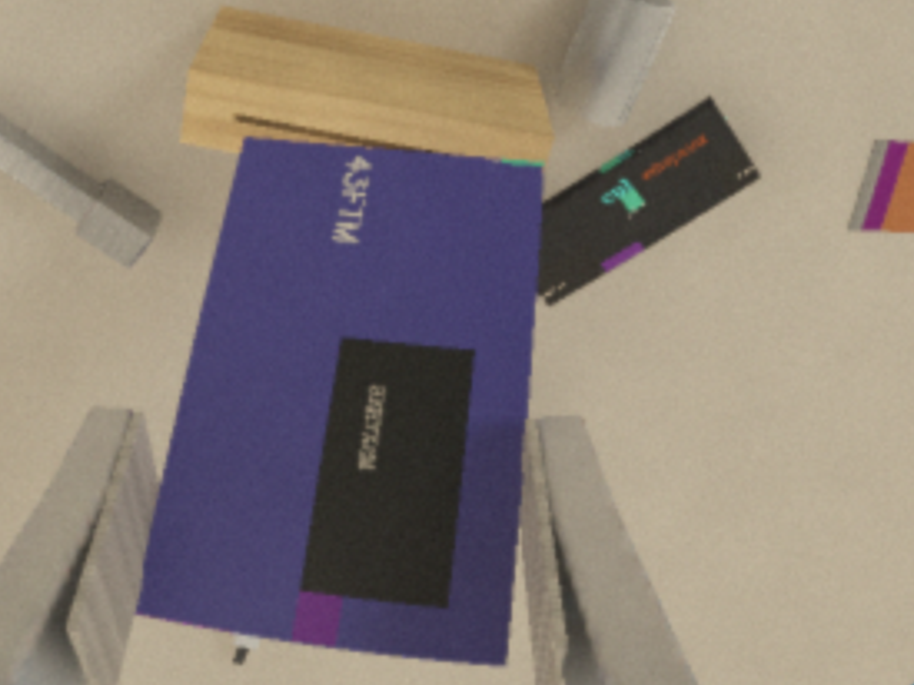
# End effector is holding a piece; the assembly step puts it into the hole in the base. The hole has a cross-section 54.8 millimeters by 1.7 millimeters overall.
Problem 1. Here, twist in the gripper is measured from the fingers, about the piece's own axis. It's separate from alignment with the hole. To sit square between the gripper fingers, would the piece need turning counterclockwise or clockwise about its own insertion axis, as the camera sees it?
Clockwise

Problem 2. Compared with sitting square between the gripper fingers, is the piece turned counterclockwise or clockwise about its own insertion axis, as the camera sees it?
Counterclockwise

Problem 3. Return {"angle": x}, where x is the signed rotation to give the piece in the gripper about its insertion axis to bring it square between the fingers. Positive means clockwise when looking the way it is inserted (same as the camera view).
{"angle": 2}

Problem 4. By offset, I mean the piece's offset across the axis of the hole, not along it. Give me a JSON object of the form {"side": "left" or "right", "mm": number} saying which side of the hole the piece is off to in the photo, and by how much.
{"side": "right", "mm": 3.7}

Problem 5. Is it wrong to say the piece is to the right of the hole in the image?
No

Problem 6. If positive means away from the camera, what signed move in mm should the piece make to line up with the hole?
+7.1 mm

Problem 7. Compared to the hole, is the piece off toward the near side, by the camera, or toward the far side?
Toward the near side, 7.1 mm.

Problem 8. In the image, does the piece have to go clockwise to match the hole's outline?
Yes.

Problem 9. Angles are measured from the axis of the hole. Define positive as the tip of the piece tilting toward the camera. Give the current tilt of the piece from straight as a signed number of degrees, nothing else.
29

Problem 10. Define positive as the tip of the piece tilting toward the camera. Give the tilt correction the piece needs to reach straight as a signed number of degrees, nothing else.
-29

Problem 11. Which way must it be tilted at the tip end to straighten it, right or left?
left

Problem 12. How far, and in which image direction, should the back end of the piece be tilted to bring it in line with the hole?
5° to the right
